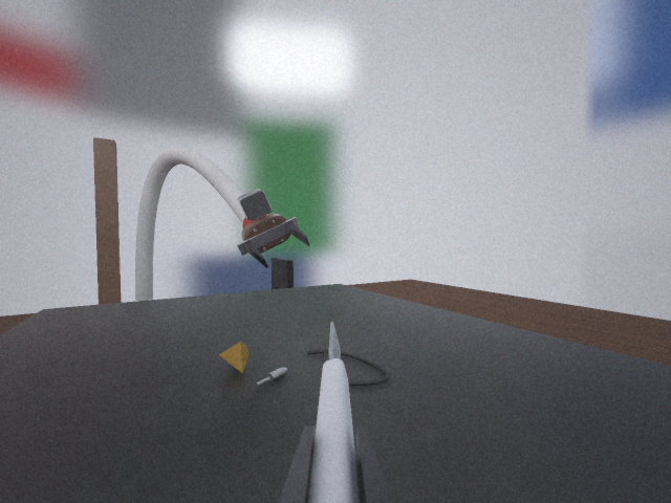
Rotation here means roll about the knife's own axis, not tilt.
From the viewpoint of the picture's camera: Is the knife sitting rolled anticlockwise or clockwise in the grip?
anticlockwise
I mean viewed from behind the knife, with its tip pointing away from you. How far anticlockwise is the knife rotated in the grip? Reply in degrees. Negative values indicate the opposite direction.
+14.4
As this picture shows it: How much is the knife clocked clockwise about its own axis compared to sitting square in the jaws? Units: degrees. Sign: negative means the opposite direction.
-14.4
